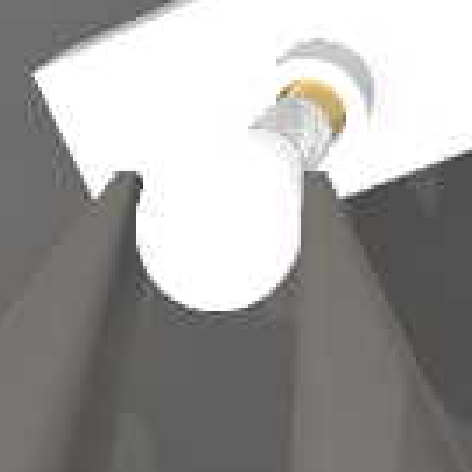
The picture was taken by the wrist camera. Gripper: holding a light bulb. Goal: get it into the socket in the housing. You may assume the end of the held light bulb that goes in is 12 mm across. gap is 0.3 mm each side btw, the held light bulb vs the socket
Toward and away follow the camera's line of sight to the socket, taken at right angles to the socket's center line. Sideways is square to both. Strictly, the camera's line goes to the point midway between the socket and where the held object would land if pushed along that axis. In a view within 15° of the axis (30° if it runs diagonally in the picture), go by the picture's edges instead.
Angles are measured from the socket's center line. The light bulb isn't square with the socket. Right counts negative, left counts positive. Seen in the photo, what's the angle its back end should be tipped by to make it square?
-9°
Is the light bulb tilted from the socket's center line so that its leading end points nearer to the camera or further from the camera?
Nearer
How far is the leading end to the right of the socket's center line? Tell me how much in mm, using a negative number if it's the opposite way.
-1
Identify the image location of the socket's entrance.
[309, 114]
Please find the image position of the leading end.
[298, 129]
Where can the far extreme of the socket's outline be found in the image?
[294, 145]
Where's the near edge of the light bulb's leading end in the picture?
[311, 100]
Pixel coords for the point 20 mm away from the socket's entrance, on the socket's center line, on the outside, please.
[285, 165]
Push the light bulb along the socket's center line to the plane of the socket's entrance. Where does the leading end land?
[309, 107]
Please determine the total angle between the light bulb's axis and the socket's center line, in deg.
13°
